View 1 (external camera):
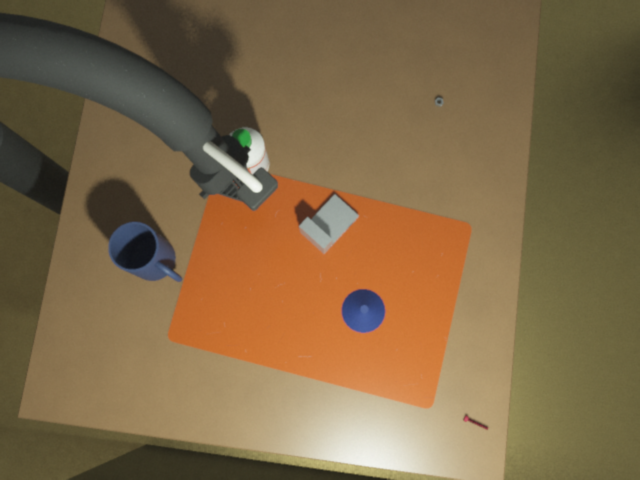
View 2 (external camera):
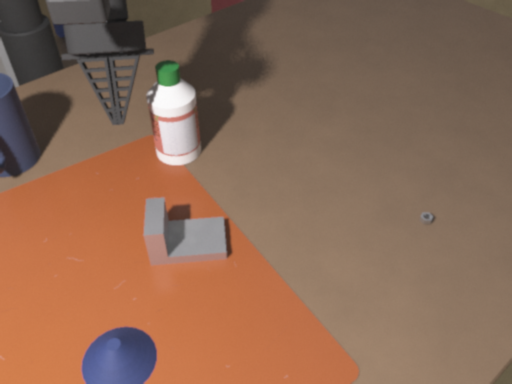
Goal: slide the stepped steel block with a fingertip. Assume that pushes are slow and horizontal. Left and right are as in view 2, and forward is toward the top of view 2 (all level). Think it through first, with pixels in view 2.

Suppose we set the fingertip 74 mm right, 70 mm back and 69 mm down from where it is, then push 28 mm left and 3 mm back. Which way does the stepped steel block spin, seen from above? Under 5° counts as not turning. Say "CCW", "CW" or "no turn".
Center of mass: (174, 235)
Path: (183, 211) to (158, 213)
Looking along the push, its line passes 24 mm right of the center of mass.
Pushing on the right turns it counterclockwise.
Answer: CCW
